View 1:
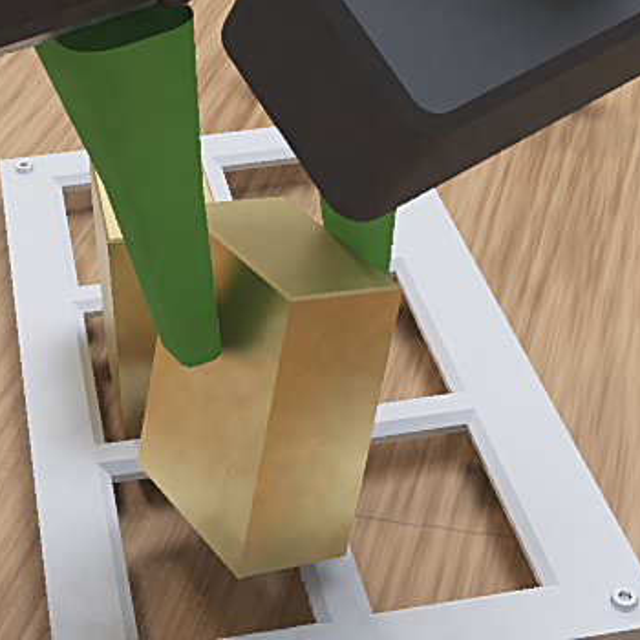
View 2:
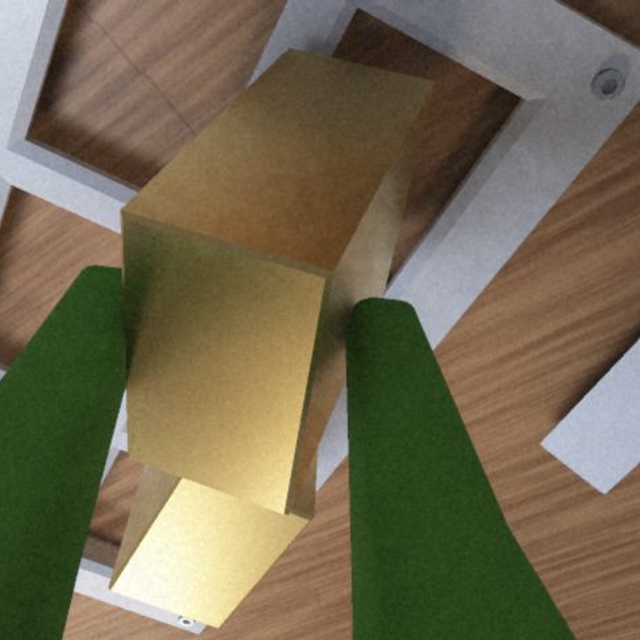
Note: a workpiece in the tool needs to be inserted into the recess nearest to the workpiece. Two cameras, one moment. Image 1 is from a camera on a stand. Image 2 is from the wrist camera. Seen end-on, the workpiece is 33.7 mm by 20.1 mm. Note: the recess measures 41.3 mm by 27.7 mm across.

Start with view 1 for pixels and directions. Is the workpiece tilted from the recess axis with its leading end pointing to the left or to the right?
Left
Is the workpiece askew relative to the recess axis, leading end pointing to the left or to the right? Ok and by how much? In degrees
11.9° left
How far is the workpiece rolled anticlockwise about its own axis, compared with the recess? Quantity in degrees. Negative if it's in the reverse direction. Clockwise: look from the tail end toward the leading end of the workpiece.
19.8
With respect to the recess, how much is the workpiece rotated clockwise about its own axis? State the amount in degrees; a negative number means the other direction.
-19.8
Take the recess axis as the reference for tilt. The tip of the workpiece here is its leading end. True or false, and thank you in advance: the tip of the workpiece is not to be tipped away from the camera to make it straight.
False
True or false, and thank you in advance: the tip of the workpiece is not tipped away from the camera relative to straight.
True
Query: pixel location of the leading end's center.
[237, 510]
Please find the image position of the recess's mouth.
[207, 538]
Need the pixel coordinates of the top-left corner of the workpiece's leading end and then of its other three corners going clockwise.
[140, 465], [237, 449], [340, 557], [238, 578]
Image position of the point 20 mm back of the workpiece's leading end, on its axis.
[258, 402]
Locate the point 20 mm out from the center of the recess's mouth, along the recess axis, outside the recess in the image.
[201, 442]
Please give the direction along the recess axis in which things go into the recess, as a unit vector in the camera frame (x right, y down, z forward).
[0.04, 0.88, 0.48]
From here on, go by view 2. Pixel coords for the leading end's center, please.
[341, 176]
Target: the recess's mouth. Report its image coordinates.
[369, 178]
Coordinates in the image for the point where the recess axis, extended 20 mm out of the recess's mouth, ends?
[370, 245]
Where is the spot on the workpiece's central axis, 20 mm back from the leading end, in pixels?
[299, 244]
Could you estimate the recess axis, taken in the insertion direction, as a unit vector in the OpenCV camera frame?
[0.09, -0.60, 0.79]
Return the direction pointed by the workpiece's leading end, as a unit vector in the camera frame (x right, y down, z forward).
[0.34, -0.58, 0.74]
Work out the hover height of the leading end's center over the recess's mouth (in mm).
5.7
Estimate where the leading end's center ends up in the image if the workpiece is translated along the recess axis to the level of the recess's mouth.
[342, 159]
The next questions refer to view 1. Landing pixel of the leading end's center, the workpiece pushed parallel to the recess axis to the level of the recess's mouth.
[239, 536]
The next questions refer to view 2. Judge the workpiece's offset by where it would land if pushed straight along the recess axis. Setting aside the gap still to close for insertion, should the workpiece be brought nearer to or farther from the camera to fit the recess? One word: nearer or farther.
farther
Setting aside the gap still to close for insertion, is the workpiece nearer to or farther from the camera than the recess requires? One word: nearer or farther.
nearer
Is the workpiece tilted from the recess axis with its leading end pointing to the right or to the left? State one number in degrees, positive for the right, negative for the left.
14.7
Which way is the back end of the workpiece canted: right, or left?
It's canted left.
